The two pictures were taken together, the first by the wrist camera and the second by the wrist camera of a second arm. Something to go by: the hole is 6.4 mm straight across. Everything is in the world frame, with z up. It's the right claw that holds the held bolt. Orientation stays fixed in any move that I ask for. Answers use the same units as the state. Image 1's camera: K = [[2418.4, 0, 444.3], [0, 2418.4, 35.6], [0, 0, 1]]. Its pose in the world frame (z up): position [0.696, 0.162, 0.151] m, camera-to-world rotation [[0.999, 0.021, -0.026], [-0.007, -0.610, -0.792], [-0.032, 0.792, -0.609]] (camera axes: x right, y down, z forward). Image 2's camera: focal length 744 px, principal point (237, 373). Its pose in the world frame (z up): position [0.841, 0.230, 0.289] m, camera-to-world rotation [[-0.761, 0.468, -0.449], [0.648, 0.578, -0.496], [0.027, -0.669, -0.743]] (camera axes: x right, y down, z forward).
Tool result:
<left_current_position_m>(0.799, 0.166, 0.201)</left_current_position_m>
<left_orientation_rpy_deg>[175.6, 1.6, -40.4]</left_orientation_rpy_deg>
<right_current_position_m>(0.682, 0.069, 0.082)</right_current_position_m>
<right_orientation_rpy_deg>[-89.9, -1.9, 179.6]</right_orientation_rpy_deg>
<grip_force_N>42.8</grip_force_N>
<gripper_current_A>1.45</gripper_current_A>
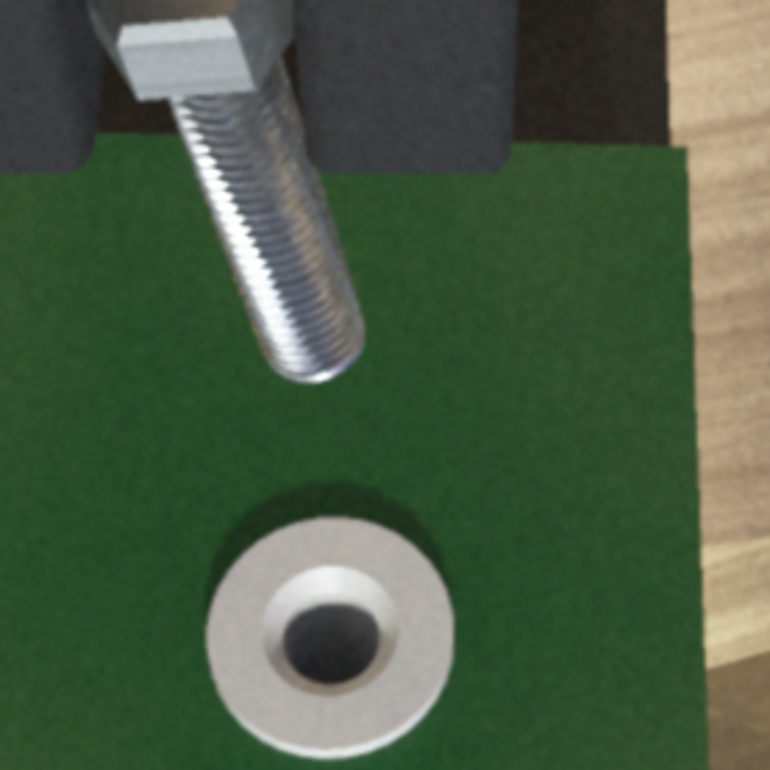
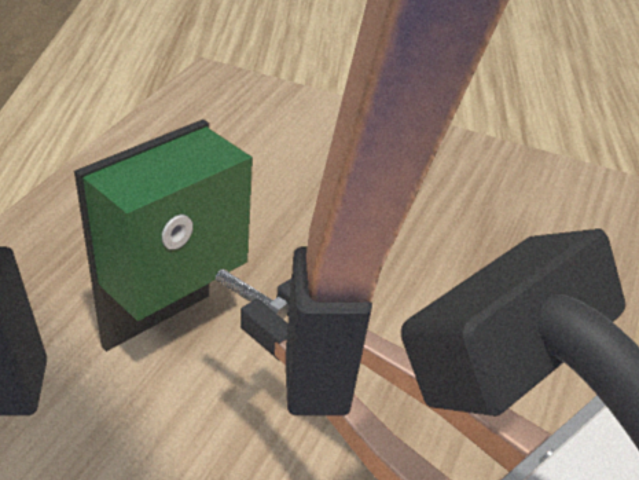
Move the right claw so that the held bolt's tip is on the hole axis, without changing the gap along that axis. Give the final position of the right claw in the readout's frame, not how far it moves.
(0.682, 0.069, 0.086)
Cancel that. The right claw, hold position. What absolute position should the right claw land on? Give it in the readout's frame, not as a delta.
(0.682, 0.069, 0.082)
